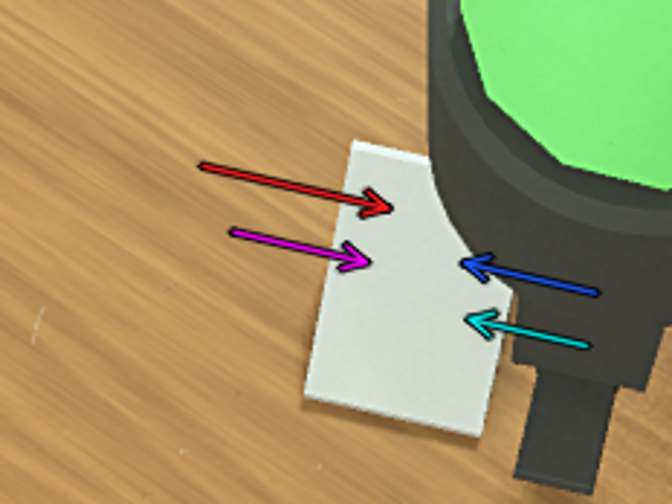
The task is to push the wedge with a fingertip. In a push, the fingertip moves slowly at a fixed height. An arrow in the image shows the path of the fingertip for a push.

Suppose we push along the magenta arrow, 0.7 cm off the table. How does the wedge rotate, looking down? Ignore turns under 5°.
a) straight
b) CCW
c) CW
a
